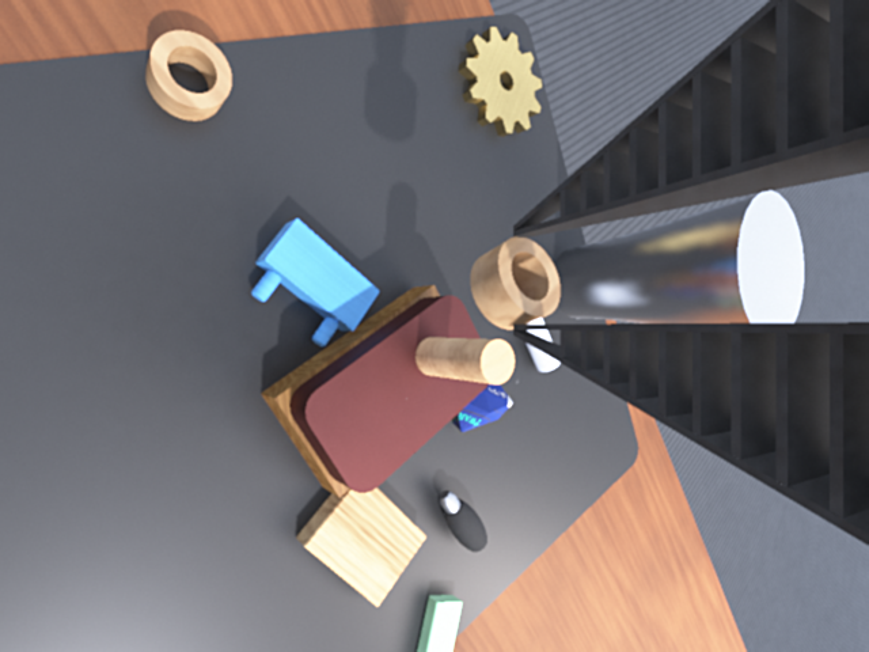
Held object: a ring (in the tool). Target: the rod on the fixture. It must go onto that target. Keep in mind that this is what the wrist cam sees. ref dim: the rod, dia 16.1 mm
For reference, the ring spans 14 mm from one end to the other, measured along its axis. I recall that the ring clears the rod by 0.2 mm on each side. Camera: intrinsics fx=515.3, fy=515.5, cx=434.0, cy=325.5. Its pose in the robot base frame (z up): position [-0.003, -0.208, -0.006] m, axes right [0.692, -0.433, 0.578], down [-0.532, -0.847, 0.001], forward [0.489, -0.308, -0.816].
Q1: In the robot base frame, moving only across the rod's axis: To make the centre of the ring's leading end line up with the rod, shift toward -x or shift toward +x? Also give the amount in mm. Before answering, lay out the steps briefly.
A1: Move toward the bottom of the picture ≈ 24.5 mm, along [-0.54, -0.84, 0.00]
Move further from the camera ≈ 8.2 mm, along [0.84, -0.54, 0.00]
x: 24.5 × -0.54 + 8.2 × 0.84 = -6.3 mm
Final answer: -x, 6.3 mm
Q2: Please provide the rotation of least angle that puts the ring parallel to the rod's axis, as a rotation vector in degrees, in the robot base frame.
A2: [14, -10, 0]
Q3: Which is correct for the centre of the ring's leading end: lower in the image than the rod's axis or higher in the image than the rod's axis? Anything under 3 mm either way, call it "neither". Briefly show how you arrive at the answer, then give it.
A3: Leading end at [501, 291], rod at [498, 361]
Gap along the axis ≈ 10.2 mm
Pushed straight on, it lands at [481, 292]
Its miss has a component of 69.1 px toward the top of the picture
Scale that way ≈ 2.82 px/mm
Offset = 69.1 / 2.82 = 24.5 mm
Final answer: higher
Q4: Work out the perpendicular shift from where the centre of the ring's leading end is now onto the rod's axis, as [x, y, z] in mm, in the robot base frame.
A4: [-6.3, -25.0, 0.0]
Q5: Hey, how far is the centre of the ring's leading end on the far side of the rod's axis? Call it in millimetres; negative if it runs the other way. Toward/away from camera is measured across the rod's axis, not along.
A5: -8.2
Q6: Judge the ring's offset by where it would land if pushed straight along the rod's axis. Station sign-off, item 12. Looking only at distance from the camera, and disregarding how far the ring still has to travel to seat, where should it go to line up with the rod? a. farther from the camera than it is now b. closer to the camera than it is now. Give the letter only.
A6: a
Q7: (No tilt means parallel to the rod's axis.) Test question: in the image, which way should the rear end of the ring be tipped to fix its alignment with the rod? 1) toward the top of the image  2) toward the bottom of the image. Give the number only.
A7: 2
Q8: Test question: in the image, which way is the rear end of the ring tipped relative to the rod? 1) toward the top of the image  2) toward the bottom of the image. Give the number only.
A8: 1
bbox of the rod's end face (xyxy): [481, 339, 514, 384]
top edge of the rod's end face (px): [498, 339]
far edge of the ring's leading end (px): [528, 293]
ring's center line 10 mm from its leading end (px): [522, 280]
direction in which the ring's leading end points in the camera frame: [-0.57, 0.29, 0.77]
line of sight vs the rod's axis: 42 deg
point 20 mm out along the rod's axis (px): [539, 365]
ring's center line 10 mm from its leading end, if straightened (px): [522, 289]
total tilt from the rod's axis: 17 deg
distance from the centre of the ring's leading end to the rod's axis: 25.8 mm
